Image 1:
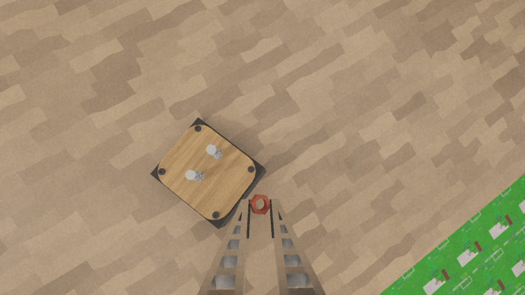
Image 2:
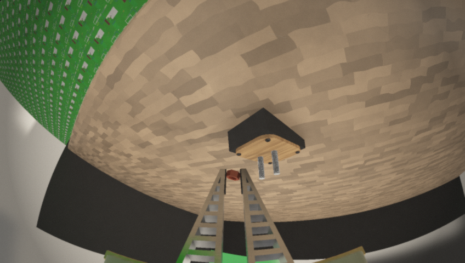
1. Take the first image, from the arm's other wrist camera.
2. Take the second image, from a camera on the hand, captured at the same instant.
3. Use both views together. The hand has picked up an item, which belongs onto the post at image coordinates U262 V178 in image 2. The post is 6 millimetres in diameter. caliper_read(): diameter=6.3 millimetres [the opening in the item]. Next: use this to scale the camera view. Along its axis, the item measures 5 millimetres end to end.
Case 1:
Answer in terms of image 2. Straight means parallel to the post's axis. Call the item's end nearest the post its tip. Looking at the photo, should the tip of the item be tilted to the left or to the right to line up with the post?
To the left.

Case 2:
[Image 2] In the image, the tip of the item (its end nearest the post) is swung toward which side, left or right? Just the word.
right

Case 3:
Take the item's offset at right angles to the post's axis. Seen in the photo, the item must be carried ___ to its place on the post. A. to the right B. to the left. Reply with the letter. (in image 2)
A

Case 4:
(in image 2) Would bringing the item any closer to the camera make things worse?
Yes

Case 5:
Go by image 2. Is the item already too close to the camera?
Yes
